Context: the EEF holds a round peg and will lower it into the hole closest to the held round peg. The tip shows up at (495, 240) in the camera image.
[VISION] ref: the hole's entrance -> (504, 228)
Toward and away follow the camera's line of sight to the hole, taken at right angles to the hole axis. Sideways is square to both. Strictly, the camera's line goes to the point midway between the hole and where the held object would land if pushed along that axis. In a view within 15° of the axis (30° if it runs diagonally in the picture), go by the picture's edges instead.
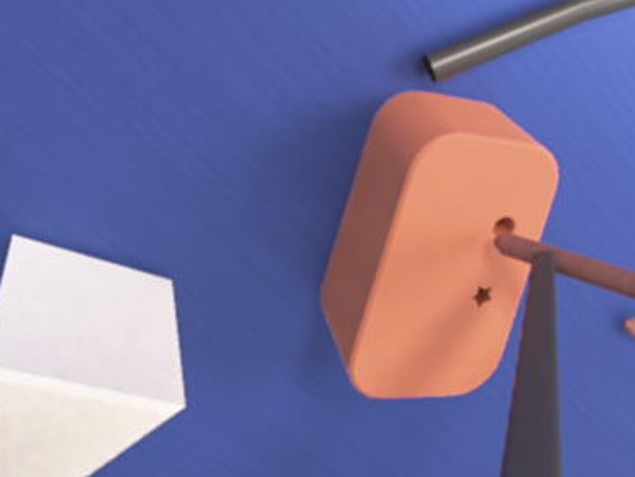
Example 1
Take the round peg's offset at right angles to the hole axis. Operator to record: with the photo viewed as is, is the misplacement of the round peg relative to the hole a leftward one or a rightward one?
Leftward
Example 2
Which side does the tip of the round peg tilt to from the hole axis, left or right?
Left
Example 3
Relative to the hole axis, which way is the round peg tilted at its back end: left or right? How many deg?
25° right
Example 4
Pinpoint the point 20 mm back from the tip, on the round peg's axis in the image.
(581, 268)
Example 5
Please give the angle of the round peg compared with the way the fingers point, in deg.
57
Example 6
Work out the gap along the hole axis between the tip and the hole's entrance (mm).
2.6
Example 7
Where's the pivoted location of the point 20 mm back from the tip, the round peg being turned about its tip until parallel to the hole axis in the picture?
(541, 294)
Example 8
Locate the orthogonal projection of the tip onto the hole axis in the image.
(509, 234)
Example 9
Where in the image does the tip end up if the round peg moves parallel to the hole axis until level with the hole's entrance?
(490, 234)
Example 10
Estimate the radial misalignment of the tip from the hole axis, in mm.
3.1
